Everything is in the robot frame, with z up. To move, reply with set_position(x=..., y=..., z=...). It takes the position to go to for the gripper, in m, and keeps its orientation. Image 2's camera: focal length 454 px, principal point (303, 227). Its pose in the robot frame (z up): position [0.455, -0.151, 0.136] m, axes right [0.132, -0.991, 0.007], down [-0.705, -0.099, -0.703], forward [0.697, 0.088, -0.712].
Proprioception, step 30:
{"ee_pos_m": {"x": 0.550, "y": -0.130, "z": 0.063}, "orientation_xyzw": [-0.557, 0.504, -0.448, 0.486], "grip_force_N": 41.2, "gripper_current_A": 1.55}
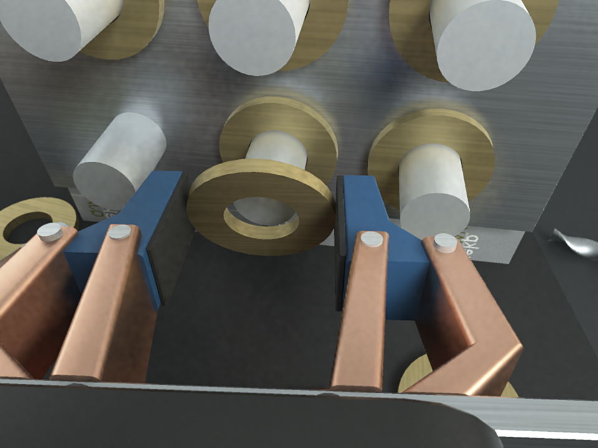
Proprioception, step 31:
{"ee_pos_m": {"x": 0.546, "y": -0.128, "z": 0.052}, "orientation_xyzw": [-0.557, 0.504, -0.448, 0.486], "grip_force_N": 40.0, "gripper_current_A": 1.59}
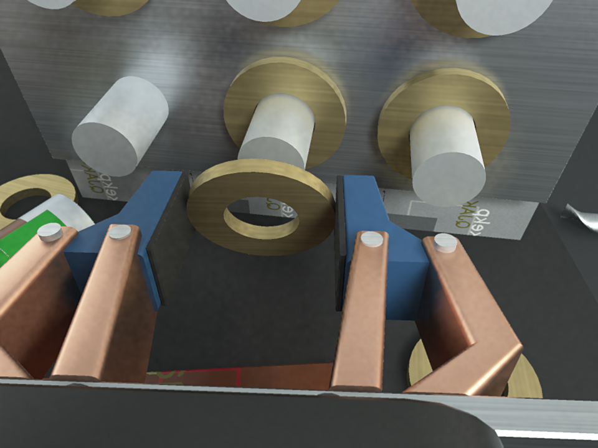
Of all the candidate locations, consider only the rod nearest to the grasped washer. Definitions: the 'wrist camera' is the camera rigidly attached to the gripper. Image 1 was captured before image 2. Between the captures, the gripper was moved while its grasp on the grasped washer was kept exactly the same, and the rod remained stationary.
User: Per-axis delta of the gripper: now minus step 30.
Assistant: {"x": -0.004, "y": 0.002, "z": -0.011}
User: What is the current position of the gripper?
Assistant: {"x": 0.546, "y": -0.128, "z": 0.052}
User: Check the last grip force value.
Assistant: 40.0 N
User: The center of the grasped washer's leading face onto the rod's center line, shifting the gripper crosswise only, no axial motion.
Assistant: set_position(x=0.546, y=-0.128, z=0.056)
